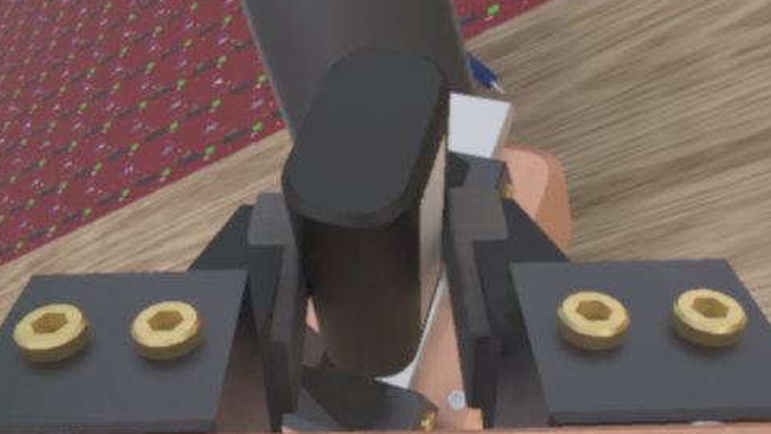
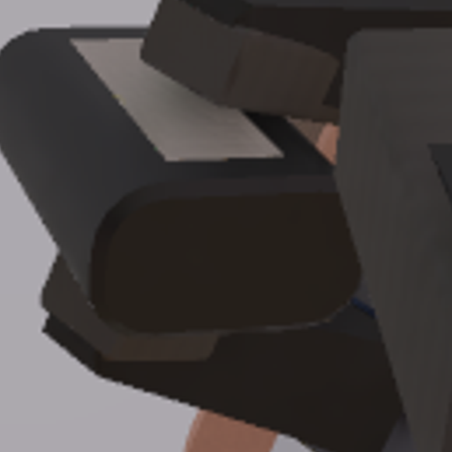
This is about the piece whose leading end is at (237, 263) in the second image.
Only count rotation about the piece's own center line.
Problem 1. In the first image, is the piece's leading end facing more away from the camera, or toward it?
away
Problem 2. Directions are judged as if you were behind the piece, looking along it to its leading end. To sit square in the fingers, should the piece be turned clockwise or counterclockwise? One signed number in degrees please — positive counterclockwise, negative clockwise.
+18
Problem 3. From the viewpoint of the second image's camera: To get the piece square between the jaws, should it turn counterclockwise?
no
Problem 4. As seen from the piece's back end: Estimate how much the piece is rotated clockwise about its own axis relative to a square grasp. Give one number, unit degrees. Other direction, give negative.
+18
